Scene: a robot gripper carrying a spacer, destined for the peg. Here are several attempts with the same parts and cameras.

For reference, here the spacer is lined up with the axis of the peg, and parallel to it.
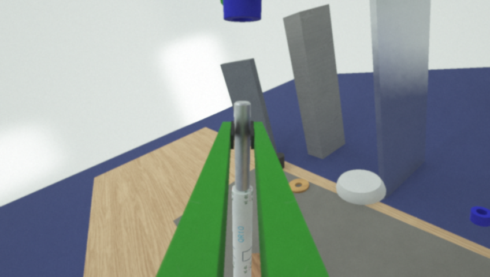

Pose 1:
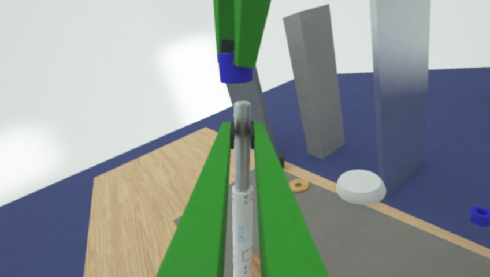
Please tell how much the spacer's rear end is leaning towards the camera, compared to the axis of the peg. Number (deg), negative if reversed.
2.7

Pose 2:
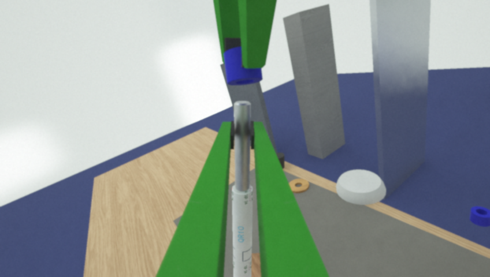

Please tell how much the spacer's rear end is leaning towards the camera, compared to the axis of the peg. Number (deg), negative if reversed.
-16.2

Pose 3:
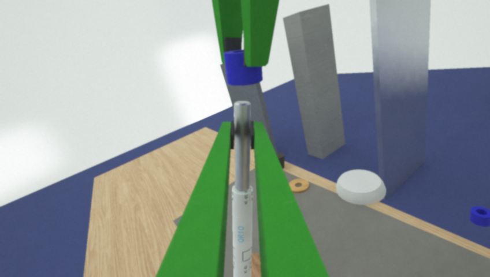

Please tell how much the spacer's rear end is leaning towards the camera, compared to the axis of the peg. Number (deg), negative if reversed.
6.3

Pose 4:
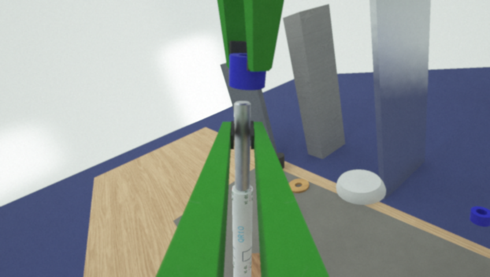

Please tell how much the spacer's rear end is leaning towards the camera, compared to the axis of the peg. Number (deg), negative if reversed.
6.2

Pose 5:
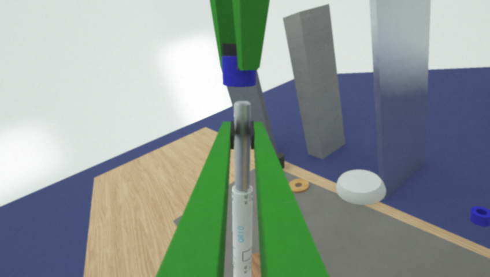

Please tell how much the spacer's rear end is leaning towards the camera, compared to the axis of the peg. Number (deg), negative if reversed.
1.3

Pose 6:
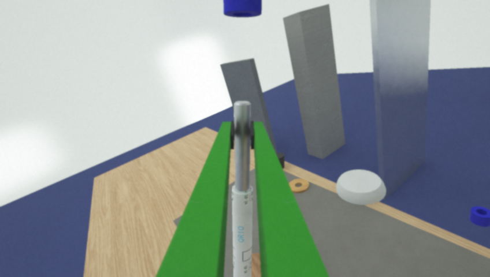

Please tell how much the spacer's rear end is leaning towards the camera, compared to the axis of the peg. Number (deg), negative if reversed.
0.0

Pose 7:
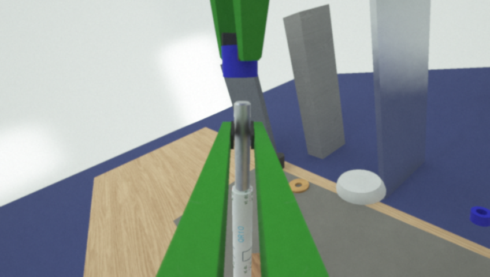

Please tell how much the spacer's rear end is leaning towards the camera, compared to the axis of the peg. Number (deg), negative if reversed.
-0.7
